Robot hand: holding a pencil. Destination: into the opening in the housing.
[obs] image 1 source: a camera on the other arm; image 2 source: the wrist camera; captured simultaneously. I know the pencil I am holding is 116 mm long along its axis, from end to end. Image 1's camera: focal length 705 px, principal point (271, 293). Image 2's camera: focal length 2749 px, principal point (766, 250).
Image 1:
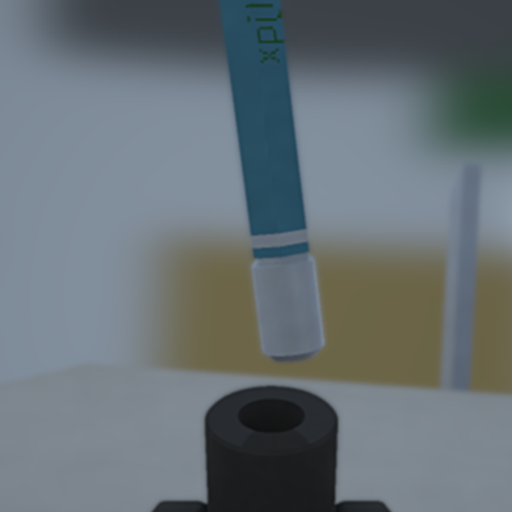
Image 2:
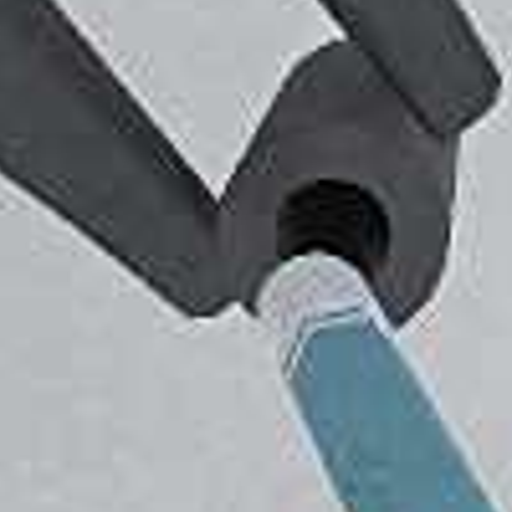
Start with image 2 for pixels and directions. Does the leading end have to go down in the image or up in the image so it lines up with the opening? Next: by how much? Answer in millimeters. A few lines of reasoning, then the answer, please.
Leading end at (311, 303), opening at (332, 236)
Gap along the axis ≈ 6.5 mm
Pushed straight in, it lands at (318, 281)
Its miss has a component of 44.8 px down in the image
Scale that way ≈ 15.04 px/mm
Offset = 44.8 / 15.04 = 3.0 mm
=> Up, 3.0 mm
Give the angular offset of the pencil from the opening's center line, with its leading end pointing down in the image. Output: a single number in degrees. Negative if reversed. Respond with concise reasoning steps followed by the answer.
Leading end at (311, 303)
30 mm back along its center line: (396, 466)
If it were straight, that would be at (271, 431)
The difference has a component of 42.8 px down in the image
At about 18.35 px/mm, that's 42.8 / 18.35 = 2.3 mm
Its back end leans asin(2.3 / 30) = 4° that way, so its leading end points up in the image
=> -4
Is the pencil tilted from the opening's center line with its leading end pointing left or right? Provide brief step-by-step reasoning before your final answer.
Leading end at (311, 303)
30 mm back along its center line: (396, 466)
If it were straight, that would be at (271, 431)
The difference has a component of 122.9 px right
At about 19.22 px/mm, that's 122.9 / 19.22 = 6.4 mm
Its back end leans asin(6.4 / 30) = 12° that way, so its leading end points left
=> Left
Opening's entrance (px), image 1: (271, 415)
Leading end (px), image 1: (294, 355)
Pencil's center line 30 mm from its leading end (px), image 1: (259, 81)
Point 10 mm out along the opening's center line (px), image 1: (271, 333)
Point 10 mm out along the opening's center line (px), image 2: (322, 268)
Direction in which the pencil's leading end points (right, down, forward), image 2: [-0.30, -0.27, 0.91]
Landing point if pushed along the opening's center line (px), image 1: (293, 407)
